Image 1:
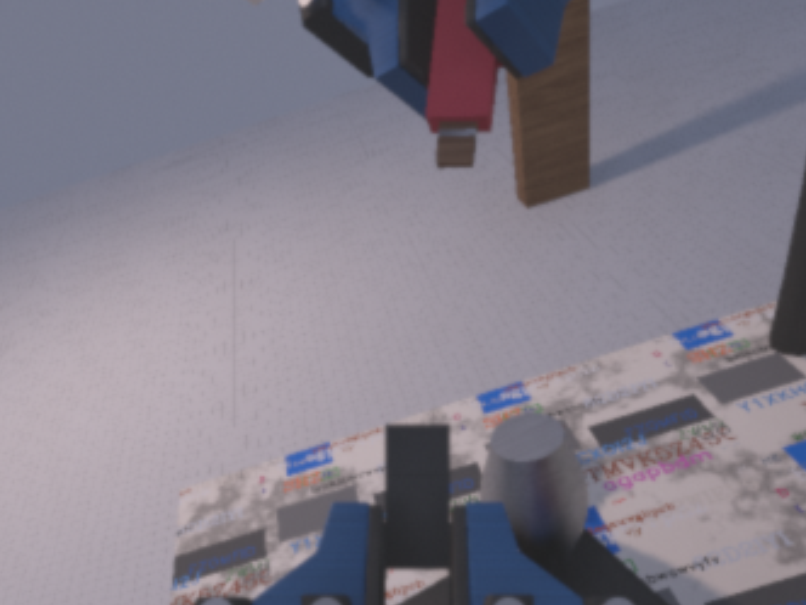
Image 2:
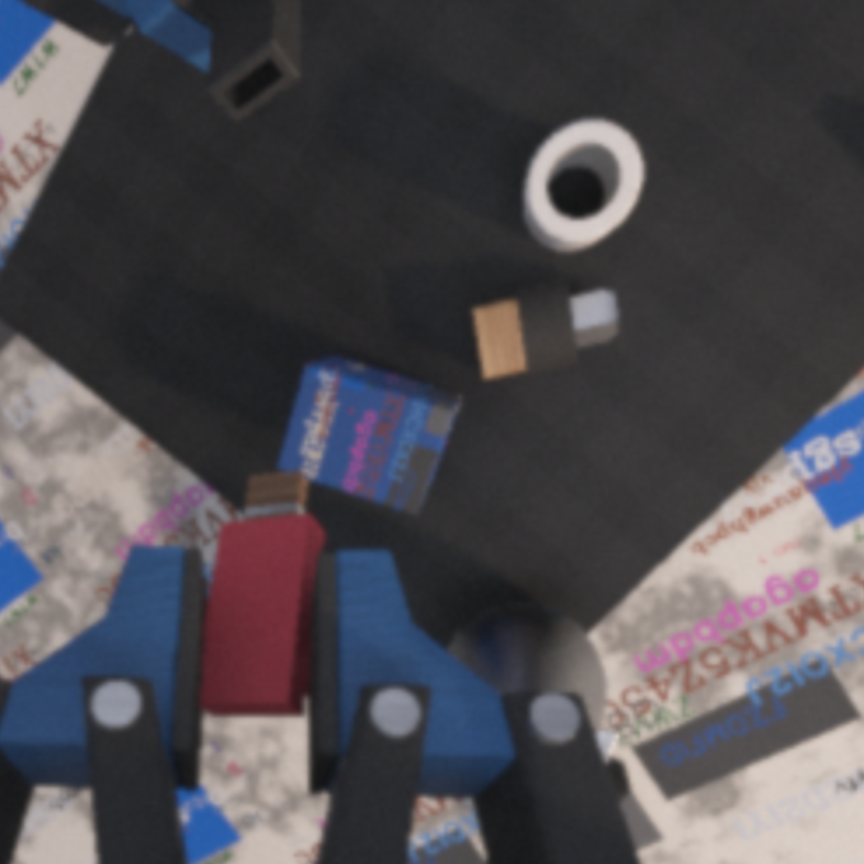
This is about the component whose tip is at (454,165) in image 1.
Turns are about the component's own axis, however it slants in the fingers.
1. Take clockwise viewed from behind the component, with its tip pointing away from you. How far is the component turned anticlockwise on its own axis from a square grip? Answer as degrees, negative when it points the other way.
+25

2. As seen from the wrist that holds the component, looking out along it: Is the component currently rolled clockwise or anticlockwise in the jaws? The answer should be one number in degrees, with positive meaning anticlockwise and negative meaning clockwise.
+25

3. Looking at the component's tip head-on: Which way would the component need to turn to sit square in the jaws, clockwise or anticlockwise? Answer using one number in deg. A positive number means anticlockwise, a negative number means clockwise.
+25
